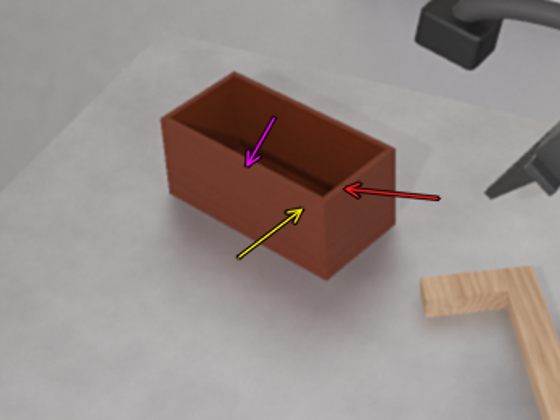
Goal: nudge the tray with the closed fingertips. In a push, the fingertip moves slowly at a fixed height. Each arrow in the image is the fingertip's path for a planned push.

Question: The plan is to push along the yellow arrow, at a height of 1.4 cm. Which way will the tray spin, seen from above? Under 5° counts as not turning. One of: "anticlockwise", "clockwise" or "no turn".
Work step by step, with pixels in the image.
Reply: The push goes from [239, 257] to [301, 209].
In the image, it goes mostly right.
The center of mass is at [278, 178]. Projected to the push's height, it's at [279, 191].
The push's line passes below the center of mass.
Pushing right, below the center of mass, turns it counterclockwise.
Answer: anticlockwise
